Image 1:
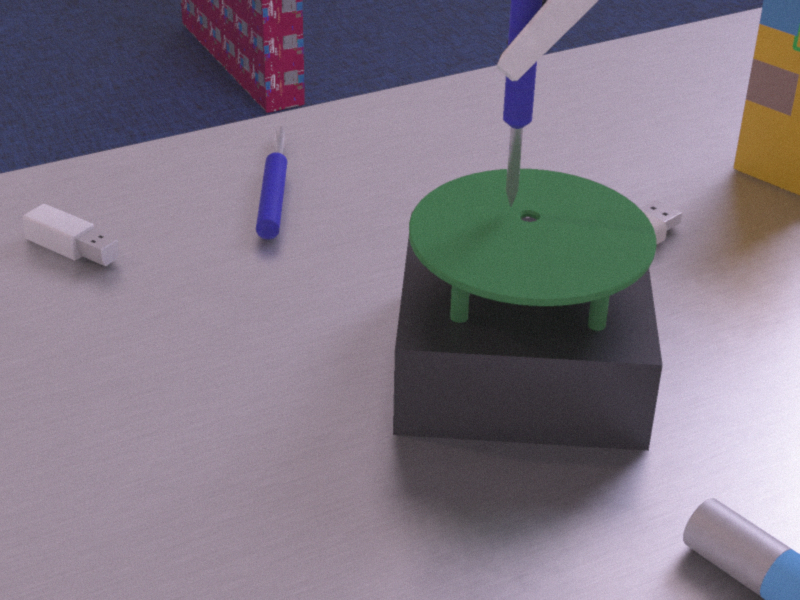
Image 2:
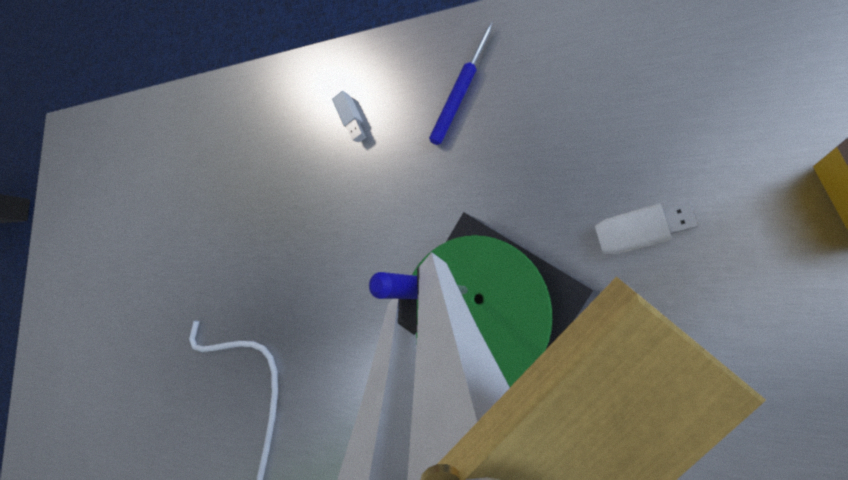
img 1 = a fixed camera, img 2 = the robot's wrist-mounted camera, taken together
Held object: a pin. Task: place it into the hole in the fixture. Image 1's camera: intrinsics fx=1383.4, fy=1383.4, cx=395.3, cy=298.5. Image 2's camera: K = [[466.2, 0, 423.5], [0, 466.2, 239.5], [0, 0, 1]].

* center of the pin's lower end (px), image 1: (510, 206)
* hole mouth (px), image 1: (529, 215)
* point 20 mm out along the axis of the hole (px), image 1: (534, 155)
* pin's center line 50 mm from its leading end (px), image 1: (522, 47)
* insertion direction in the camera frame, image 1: [-0.02, 0.82, 0.57]
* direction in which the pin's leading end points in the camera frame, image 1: [-0.02, 0.82, 0.57]
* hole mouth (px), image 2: (477, 299)
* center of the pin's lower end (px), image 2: (467, 290)
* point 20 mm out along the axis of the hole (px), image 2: (461, 299)
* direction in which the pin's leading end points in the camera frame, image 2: [0.43, 0.12, 0.89]
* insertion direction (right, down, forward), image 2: [0.44, 0.12, 0.89]
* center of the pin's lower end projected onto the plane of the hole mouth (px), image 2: (469, 290)
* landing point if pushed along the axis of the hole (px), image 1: (510, 212)
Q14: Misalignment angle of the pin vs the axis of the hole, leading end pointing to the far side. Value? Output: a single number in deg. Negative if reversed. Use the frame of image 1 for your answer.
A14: 0
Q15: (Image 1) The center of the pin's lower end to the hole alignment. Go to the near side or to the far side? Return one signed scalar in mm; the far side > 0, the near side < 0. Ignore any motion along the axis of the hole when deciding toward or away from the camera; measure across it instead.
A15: -0.8
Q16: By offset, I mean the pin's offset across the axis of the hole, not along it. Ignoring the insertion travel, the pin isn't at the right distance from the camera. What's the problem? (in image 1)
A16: It's too far from the camera.
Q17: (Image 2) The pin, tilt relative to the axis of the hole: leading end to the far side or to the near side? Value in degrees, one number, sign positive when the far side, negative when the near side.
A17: 0
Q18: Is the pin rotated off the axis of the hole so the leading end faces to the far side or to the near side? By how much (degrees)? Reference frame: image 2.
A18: 0°
